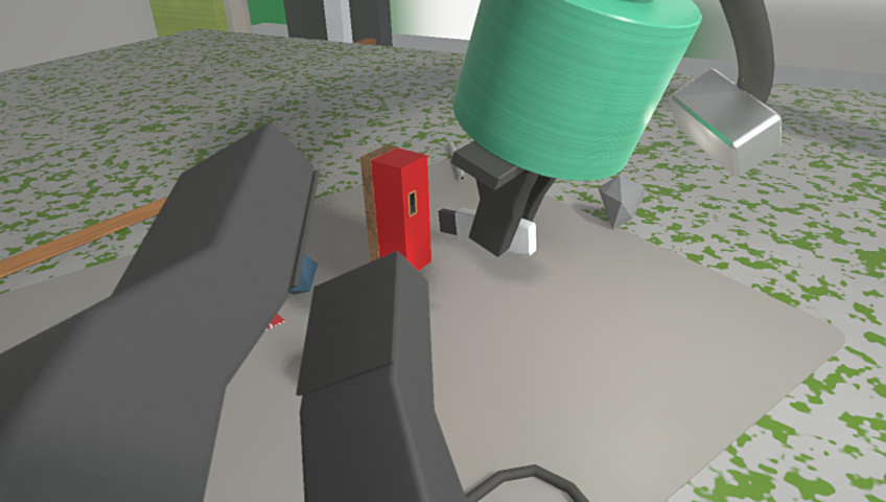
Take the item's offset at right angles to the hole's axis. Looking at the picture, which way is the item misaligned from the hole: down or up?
Down
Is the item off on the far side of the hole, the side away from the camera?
Yes
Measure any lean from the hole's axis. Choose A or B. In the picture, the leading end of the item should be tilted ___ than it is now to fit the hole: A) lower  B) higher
B
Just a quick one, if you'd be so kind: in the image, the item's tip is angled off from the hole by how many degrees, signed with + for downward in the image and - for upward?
+4.7°
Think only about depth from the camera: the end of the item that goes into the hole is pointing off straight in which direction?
Away from the camera
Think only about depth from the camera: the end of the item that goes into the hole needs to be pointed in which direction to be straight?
Toward the camera
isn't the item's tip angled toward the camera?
no
